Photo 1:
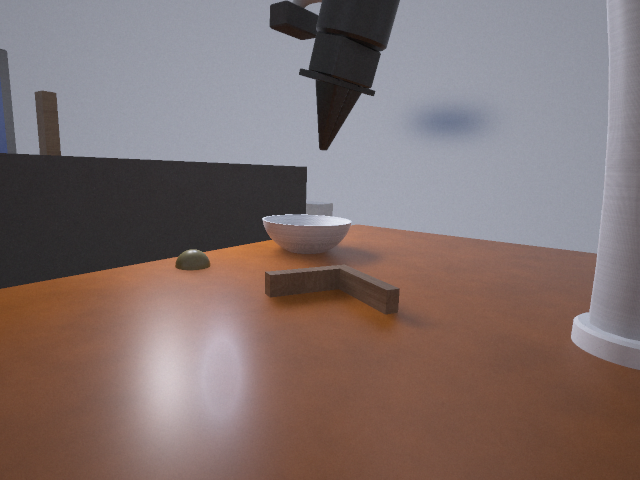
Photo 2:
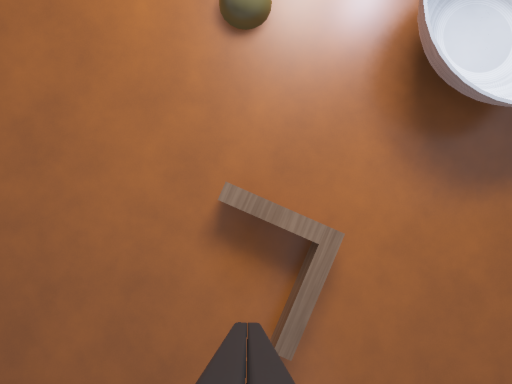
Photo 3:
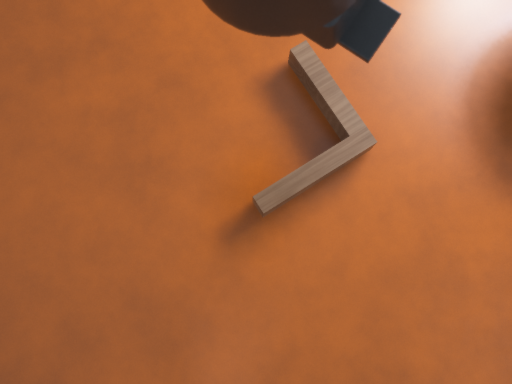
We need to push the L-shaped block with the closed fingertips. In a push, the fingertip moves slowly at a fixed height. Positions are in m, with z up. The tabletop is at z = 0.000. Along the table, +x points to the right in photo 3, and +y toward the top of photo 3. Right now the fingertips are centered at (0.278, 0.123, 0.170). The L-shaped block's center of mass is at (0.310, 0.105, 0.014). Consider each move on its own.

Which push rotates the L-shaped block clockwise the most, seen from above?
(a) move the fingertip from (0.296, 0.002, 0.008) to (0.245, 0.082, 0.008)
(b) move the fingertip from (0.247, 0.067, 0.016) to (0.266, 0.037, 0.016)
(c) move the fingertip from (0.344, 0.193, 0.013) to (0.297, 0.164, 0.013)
(a)
